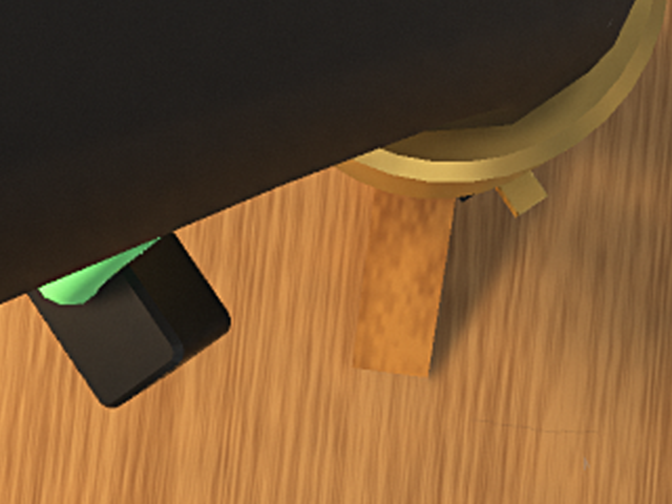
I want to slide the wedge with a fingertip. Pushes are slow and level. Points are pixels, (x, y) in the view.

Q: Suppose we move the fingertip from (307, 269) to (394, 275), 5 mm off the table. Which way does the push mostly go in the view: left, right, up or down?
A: right

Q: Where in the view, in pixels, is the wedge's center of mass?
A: (410, 221)

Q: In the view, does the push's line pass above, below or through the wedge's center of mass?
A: Below it

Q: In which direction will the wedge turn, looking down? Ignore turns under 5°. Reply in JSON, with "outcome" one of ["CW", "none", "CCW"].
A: {"outcome": "CCW"}
